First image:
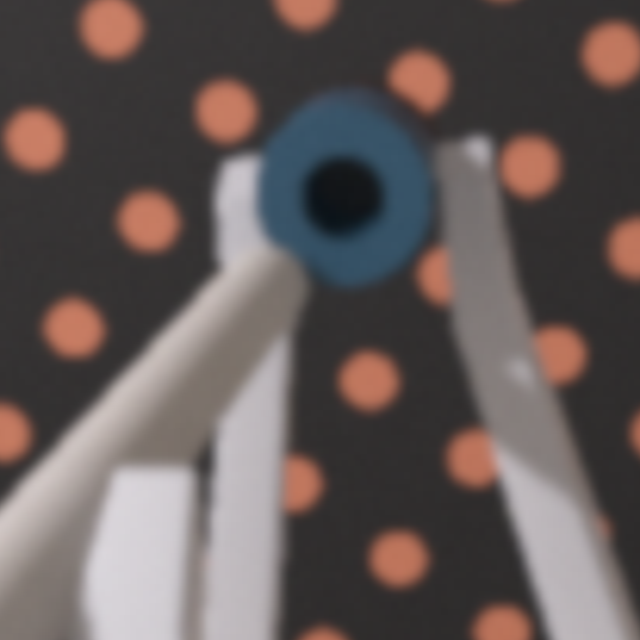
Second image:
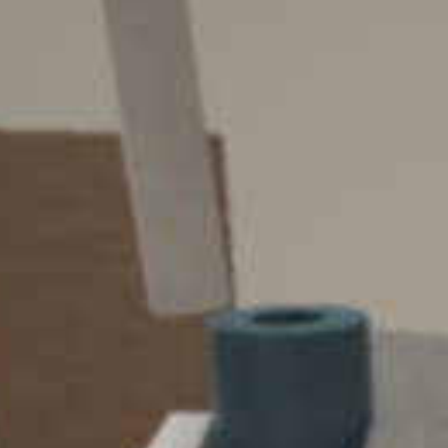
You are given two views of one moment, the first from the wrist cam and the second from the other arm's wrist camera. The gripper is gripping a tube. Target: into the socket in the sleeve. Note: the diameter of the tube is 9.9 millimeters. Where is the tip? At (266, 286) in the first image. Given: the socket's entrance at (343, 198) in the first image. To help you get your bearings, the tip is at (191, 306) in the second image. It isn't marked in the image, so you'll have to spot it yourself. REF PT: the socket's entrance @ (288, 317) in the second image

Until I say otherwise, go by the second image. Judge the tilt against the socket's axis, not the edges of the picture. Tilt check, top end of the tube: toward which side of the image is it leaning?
Left
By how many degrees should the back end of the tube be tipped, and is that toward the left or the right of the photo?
3°, toward the right.
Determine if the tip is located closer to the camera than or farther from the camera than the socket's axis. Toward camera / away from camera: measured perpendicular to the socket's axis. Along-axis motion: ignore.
Closer
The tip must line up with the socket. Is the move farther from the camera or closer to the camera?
Farther
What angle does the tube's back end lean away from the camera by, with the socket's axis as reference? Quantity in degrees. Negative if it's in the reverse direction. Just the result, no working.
0
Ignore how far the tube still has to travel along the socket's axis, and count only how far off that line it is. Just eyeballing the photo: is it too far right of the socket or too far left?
It's too far left.
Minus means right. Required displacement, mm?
-12.3 mm
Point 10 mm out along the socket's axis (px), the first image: (336, 210)
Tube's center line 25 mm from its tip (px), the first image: (228, 333)
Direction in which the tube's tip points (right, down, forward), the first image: [0.07, -0.32, 0.95]
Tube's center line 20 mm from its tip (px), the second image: (166, 146)
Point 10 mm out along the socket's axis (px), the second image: (283, 244)
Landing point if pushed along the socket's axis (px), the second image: (193, 331)
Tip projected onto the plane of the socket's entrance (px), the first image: (269, 281)
